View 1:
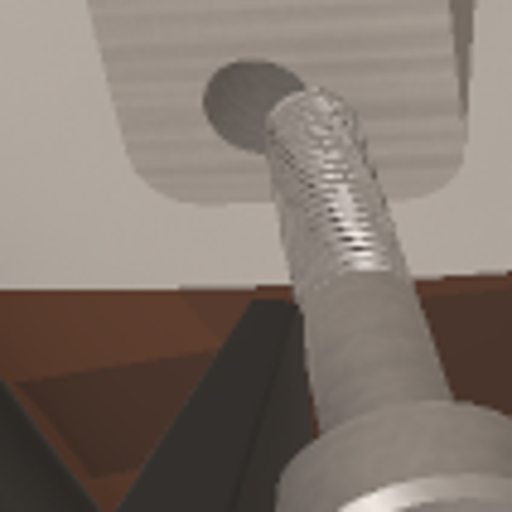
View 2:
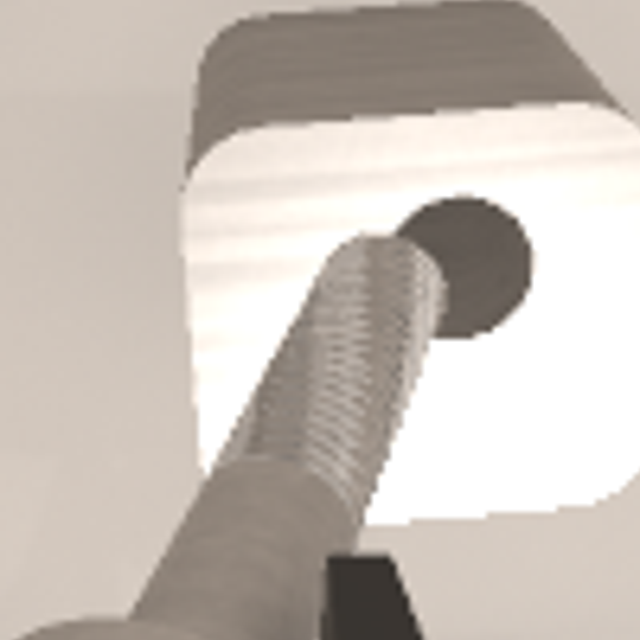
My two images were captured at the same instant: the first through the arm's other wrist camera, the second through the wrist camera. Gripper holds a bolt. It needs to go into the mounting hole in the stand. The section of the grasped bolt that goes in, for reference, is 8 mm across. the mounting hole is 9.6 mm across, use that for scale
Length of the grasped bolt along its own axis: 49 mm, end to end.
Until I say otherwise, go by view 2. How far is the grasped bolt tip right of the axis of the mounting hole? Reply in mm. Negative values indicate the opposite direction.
-5
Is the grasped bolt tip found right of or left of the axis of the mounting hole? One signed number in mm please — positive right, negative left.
-5
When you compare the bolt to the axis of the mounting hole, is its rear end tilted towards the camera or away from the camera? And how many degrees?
Away, 1 deg
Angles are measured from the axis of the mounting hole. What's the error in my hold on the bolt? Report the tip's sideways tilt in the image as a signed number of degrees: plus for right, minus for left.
17°
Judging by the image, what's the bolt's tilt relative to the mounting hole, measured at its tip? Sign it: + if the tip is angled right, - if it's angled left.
17°
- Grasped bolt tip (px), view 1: (311, 130)
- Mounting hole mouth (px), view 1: (258, 108)
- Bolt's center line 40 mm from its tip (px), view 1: (401, 470)
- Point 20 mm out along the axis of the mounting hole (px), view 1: (208, 263)
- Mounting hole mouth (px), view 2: (458, 269)
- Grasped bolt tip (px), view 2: (383, 289)
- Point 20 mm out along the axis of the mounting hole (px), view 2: (504, 405)
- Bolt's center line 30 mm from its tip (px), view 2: (247, 581)
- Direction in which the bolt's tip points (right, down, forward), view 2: [0.32, -0.27, 0.91]
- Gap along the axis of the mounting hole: 3 mm
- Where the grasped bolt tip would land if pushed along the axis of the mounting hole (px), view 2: (379, 271)
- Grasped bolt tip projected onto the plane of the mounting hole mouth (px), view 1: (317, 109)
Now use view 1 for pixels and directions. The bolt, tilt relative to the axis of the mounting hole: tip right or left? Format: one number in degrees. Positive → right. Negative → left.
-13
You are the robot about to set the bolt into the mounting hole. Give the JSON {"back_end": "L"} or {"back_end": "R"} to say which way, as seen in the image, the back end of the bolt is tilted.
{"back_end": "R"}
